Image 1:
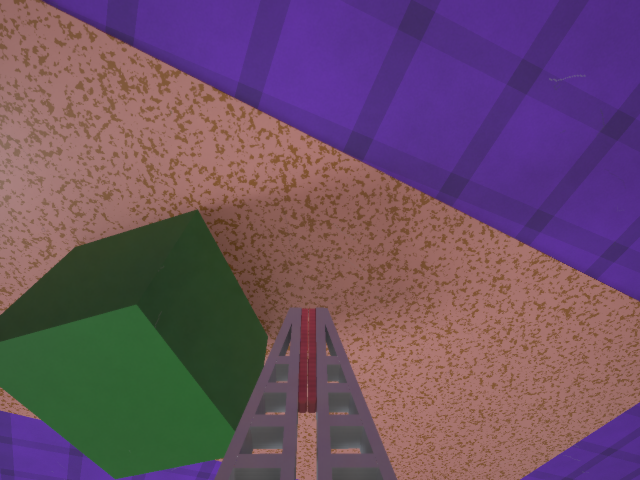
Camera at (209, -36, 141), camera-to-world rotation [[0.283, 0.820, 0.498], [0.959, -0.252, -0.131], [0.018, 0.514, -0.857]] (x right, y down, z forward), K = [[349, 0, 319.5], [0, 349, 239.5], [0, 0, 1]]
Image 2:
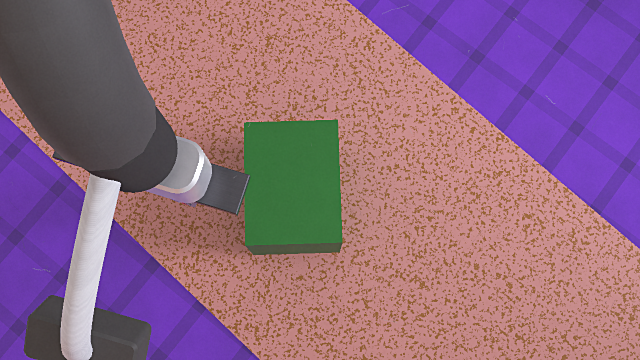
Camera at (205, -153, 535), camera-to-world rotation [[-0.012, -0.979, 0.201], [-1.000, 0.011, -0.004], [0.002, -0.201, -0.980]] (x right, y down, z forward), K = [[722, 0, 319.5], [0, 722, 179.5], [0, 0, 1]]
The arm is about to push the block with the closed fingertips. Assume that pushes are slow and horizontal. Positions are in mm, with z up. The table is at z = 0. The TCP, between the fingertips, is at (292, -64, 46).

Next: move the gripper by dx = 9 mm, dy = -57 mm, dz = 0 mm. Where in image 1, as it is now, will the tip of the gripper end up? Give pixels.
(177, 361)

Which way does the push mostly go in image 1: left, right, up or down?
left

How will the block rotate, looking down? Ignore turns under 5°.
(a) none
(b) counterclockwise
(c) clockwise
a

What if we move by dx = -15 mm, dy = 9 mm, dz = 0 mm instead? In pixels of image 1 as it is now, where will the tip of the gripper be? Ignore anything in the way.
(320, 275)

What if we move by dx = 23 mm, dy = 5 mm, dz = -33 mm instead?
(333, 297)
